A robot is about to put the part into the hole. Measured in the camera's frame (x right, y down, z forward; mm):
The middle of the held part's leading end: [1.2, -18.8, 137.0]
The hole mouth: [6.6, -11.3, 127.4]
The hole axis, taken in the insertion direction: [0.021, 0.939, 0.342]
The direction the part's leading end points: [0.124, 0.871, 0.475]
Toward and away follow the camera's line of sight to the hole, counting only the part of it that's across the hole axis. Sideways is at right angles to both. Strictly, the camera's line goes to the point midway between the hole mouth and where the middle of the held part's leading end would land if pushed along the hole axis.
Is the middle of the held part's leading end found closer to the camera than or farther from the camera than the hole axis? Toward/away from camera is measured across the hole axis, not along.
Farther
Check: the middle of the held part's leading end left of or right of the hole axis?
Left
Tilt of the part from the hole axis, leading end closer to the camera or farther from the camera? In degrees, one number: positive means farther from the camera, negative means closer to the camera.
9
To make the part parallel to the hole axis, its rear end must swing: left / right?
Right
